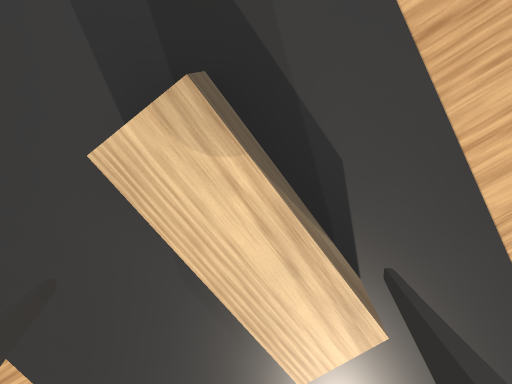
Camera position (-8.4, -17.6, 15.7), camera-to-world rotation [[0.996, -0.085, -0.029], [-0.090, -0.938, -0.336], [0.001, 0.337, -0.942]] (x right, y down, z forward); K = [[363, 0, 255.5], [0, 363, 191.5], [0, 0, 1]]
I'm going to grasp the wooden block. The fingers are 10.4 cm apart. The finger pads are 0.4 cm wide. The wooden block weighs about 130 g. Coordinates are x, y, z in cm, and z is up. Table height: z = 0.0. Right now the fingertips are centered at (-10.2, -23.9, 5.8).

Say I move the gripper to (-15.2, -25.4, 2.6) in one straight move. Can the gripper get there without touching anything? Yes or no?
No
